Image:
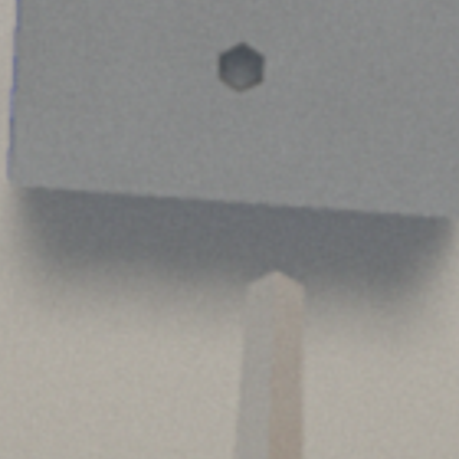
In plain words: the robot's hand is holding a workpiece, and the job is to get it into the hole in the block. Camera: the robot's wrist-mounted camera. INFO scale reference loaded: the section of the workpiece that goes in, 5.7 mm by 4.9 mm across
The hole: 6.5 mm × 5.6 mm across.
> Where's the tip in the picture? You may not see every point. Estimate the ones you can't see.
(275, 299)

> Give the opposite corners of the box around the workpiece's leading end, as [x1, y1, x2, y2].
[247, 271, 303, 327]

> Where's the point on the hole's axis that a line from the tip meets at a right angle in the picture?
(221, 186)

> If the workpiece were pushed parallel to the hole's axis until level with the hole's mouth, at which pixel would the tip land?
(277, 146)

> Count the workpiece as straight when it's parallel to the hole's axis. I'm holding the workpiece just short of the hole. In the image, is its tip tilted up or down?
Up

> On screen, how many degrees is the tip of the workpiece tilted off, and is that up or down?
8°, up

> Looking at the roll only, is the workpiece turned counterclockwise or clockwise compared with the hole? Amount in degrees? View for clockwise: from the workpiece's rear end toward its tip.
4° counterclockwise

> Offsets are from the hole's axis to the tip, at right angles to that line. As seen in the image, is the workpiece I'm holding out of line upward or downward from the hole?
downward

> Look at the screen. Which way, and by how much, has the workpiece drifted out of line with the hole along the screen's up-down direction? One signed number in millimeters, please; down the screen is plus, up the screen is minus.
+10 mm
